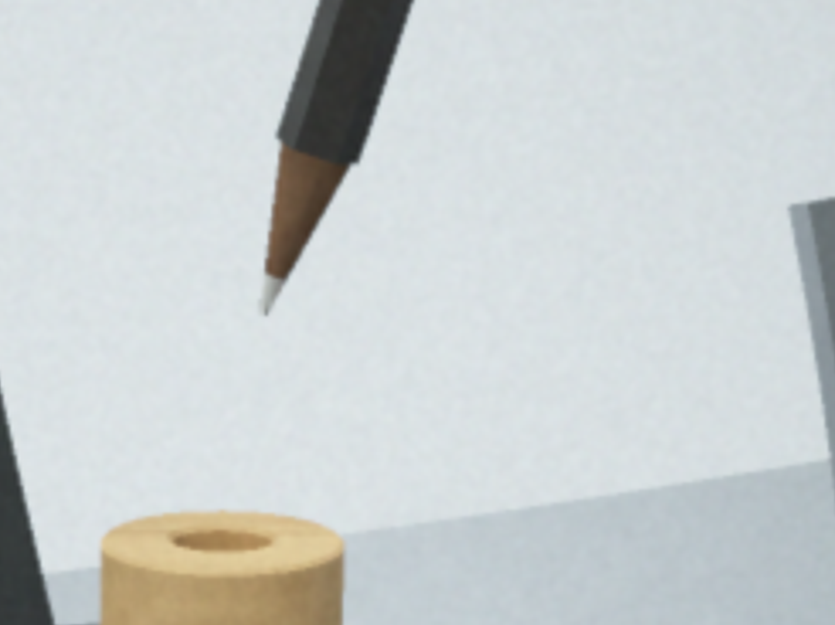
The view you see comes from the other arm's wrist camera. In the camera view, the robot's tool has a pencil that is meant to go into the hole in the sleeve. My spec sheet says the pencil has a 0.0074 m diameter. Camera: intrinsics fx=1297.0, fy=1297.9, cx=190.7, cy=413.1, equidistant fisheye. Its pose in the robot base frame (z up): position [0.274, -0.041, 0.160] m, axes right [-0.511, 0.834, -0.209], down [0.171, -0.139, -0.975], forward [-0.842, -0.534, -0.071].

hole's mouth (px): (222,537)
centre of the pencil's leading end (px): (262,314)
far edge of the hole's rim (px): (223,525)
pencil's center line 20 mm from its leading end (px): (335,95)
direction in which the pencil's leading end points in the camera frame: [-0.28, 0.88, 0.38]
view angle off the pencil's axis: 73°
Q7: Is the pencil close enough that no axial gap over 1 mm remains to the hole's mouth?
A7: no
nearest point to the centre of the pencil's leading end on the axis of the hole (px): (224,310)
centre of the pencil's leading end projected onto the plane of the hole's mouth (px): (259,551)
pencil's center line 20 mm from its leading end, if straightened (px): (264,83)
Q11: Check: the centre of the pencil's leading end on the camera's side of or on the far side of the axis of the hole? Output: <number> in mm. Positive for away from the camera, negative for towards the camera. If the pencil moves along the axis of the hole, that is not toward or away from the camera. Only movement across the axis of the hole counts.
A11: -4.8
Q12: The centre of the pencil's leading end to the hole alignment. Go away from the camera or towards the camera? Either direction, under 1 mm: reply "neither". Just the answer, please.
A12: away
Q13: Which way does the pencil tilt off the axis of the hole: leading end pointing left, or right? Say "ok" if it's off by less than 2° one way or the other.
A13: left
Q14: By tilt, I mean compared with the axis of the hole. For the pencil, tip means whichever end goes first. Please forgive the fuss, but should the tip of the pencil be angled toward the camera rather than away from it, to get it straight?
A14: Yes
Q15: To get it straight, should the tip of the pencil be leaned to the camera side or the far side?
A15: Lean it 14° to the camera side.
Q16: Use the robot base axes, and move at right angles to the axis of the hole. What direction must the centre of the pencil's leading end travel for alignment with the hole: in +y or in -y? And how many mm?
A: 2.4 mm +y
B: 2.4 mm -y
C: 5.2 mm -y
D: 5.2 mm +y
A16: C
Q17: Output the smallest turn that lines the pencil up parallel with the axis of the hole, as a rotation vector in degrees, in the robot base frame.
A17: [21, -3, 2]
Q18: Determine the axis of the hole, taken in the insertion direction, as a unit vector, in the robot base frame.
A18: [0.04, -0.22, -0.97]
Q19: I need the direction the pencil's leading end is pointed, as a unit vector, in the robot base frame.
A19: [-0.02, -0.56, -0.83]
